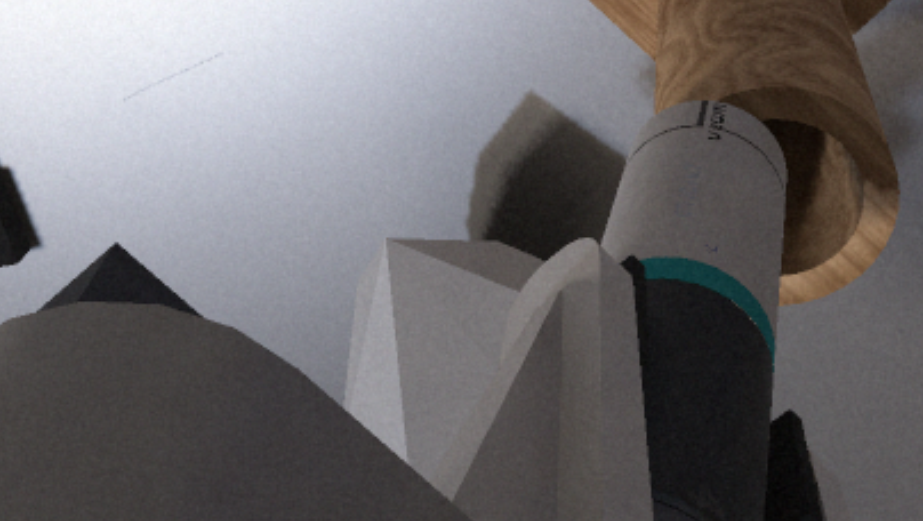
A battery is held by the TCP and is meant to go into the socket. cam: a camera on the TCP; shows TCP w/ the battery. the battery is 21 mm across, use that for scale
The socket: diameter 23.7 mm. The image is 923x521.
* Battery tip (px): [707, 171]
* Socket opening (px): [775, 199]
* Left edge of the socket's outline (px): [687, 206]
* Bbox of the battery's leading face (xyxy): [629, 99, 786, 241]
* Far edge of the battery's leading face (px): [714, 241]
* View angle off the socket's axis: 30 degrees
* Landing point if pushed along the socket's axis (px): [706, 165]
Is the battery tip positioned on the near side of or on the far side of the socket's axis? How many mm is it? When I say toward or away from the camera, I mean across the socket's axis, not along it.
Near side, 6.0 mm
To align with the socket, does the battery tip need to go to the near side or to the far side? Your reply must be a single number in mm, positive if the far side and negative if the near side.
6.0
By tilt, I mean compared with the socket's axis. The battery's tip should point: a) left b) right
a
